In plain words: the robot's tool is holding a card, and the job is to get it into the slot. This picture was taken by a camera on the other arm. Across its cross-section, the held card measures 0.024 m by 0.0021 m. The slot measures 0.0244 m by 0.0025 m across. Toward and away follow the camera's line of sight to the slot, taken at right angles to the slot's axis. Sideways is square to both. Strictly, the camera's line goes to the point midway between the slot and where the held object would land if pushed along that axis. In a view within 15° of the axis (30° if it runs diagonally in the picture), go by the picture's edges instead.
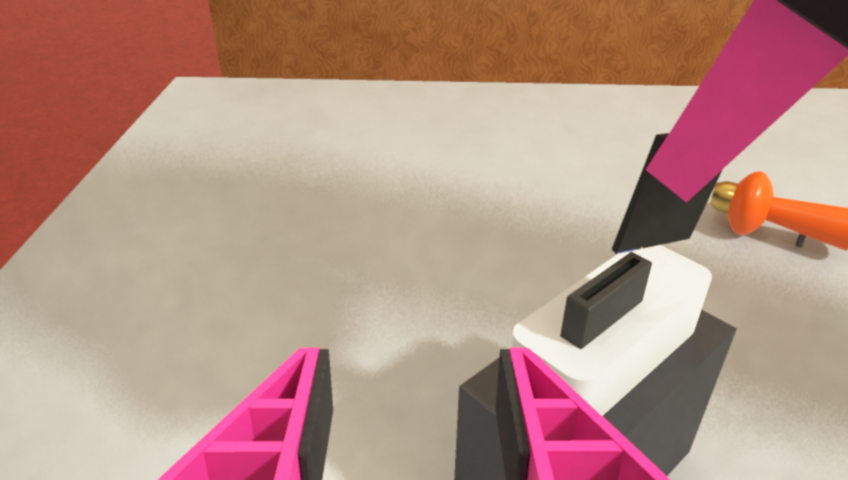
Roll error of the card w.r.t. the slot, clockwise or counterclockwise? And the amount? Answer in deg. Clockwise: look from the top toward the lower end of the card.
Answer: 18° clockwise
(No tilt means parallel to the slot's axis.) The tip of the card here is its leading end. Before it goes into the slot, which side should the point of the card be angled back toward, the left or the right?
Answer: It should be angled back toward the right.
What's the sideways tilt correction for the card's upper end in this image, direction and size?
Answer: Left, 7°
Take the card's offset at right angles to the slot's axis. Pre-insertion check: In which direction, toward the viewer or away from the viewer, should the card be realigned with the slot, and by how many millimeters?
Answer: Toward the viewer, 3 mm
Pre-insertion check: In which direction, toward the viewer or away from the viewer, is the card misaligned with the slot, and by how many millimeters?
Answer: Away from the viewer, 3 mm
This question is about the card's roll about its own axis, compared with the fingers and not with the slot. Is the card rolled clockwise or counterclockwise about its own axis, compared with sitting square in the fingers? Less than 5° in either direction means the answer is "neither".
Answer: clockwise
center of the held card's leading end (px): [651, 244]
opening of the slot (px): [611, 278]
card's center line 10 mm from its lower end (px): [665, 212]
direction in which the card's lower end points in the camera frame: [-0.13, 0.79, 0.60]
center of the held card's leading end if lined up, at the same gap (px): [618, 244]
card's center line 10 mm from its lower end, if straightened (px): [659, 211]
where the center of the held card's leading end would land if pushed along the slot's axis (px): [642, 278]
